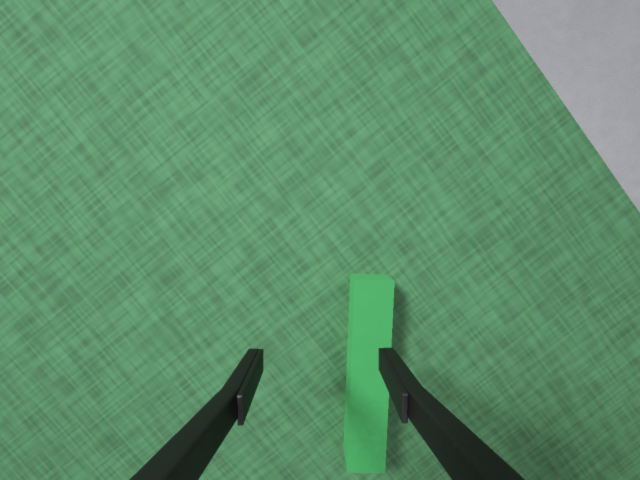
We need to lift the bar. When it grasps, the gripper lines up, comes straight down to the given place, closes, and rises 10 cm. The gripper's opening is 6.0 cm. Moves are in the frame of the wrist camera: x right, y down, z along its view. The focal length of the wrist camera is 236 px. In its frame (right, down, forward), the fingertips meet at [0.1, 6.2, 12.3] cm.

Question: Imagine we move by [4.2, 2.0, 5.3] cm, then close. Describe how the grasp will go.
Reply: It's held firmly, and lifts cleanly.
